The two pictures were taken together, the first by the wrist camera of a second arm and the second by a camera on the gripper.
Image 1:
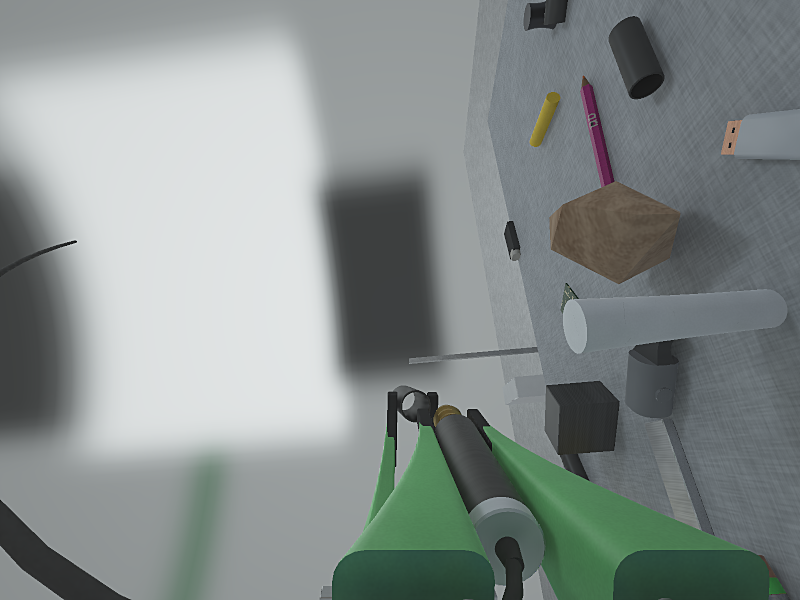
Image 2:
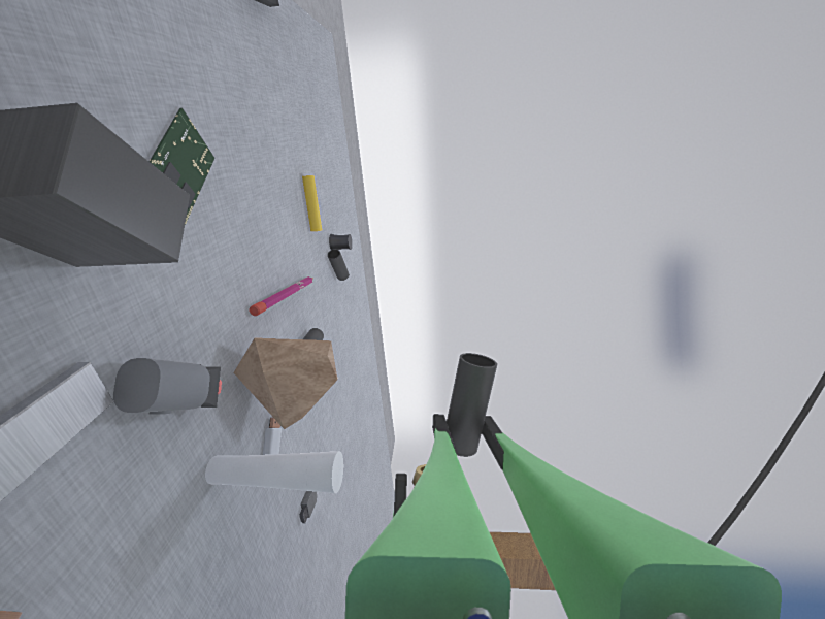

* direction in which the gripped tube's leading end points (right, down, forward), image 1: [0.14, -0.16, -0.98]

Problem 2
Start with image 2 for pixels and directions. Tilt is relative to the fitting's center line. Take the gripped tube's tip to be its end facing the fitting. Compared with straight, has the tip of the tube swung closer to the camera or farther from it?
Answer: farther

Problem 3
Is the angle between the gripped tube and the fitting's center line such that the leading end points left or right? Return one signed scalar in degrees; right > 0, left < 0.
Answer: -8
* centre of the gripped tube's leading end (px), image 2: [459, 445]

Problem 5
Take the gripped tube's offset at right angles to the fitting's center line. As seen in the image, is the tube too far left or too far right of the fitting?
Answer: Too far right

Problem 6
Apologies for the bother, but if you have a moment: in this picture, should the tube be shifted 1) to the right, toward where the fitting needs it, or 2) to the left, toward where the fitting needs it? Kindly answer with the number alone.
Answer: 2
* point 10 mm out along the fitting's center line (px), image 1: [443, 409]
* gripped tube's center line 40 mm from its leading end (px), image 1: [404, 399]
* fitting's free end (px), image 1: [446, 415]
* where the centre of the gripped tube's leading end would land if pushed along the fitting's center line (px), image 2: [458, 469]
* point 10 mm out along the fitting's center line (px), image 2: [428, 450]
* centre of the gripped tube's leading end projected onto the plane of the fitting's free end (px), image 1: [417, 413]
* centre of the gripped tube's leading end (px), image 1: [415, 406]

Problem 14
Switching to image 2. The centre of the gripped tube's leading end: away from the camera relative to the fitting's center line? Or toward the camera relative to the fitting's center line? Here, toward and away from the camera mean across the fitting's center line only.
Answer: away

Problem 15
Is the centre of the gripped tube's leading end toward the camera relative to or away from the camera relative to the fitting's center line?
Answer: away
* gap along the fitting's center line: 12.3 mm
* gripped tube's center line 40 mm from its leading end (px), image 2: [475, 372]
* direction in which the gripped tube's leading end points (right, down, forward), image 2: [-0.16, 0.96, 0.24]
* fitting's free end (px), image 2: [427, 469]

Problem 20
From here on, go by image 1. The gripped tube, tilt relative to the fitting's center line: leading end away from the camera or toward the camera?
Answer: toward

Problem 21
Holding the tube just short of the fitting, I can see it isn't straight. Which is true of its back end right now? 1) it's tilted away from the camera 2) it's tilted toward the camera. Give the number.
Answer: 1
